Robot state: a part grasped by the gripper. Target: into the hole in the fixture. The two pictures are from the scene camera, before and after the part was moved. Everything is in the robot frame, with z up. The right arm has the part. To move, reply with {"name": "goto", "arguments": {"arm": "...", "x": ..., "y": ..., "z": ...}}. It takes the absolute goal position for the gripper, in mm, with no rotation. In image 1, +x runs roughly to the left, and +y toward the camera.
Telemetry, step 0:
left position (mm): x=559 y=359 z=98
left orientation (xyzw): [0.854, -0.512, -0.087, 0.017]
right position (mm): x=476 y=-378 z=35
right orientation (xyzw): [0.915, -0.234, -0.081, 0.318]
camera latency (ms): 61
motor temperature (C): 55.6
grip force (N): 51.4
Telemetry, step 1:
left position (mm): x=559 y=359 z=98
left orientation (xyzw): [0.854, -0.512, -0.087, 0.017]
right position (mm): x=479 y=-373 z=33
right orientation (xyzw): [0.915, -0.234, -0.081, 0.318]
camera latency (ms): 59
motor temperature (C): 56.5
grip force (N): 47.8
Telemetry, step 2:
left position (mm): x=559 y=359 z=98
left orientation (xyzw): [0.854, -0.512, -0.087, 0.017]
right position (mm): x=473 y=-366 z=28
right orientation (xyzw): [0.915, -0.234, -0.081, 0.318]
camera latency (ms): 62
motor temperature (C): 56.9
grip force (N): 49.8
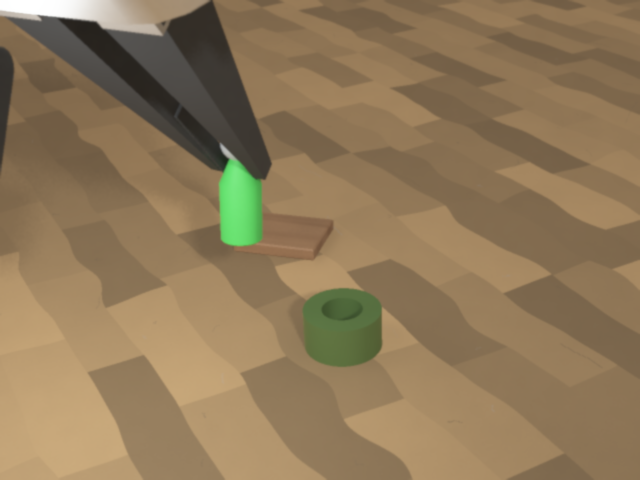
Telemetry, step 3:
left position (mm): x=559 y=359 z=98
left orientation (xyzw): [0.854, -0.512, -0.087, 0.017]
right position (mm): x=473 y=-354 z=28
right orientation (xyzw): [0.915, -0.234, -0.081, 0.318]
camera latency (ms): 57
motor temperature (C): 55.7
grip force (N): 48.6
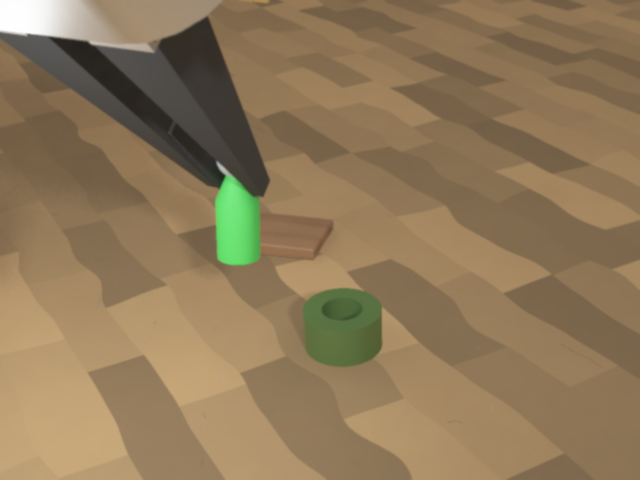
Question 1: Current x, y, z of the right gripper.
x=473 y=-354 z=28
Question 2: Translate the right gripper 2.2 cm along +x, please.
{"name": "goto", "arguments": {"arm": "right", "x": 495, "y": -354, "z": 28}}
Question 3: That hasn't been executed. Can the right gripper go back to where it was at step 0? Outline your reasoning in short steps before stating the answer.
Now at x=473 y=-354 z=28
Move by x=3 y=-24 z=7
x: 473 + 3 = 476
y: -354 - 24 = -378
z: 28 + 7 = 35
Answer: {"name": "goto", "arguments": {"arm": "right", "x": 476, "y": -378, "z": 35}}
